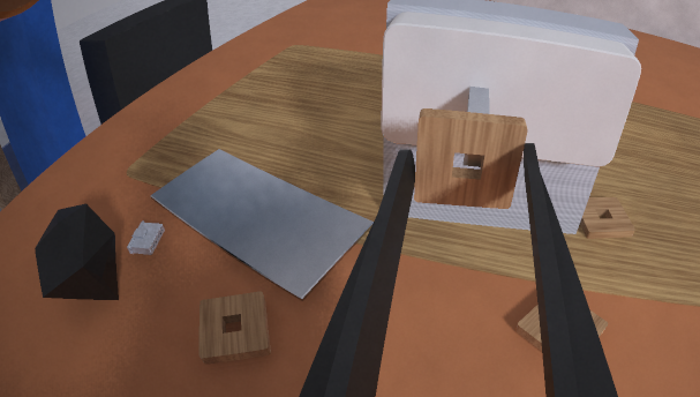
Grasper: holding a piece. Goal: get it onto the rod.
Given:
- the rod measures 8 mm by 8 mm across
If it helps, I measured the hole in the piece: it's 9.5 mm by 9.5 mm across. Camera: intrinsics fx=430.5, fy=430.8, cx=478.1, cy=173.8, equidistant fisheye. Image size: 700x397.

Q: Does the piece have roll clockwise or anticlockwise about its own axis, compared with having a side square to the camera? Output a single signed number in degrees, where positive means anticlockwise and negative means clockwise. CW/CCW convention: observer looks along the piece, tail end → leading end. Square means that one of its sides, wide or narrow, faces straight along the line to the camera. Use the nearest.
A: -8

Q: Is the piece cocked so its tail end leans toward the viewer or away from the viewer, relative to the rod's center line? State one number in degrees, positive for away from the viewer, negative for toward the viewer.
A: 0

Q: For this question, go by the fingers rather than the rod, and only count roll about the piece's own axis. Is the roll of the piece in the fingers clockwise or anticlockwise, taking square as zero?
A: clockwise

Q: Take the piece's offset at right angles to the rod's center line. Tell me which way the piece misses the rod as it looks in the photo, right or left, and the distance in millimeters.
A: Left, 2.8 millimeters

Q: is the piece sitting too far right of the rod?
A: no

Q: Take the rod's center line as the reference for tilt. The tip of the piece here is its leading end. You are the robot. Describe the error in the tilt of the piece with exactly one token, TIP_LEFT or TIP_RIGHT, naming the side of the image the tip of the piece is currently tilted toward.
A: TIP_LEFT

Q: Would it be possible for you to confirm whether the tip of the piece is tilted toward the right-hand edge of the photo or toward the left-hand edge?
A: It is tilted toward the left-hand edge.

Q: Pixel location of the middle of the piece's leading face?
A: [467, 156]

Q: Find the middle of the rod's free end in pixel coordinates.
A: [476, 156]

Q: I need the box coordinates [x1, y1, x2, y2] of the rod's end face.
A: [462, 145, 489, 167]

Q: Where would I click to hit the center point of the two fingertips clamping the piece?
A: [468, 156]

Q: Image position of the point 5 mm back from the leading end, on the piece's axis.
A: [467, 165]

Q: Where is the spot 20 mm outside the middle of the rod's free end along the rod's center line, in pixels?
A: [474, 194]

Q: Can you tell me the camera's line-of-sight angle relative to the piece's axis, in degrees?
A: 34

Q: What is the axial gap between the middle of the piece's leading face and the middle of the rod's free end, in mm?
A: 1.2

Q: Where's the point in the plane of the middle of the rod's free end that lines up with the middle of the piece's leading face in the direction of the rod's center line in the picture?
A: [467, 154]
